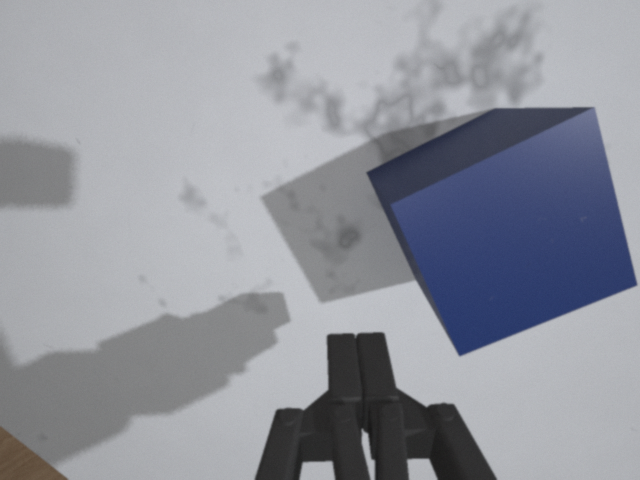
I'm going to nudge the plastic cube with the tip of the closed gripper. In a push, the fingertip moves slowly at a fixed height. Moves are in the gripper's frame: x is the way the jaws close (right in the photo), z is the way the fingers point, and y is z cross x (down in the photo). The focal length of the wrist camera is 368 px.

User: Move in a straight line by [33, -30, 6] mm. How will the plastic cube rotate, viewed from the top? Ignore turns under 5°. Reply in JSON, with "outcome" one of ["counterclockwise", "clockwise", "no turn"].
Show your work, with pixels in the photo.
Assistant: The push goes from [355, 349] to [455, 269].
In the photo, it goes mostly right.
The center of mass is at [478, 219]. Projected to the push's height, it's at [503, 236].
The push's line passes through the center of mass.
Pushing right, through the center of mass, slides it with almost no turn.
Answer: {"outcome": "no turn"}
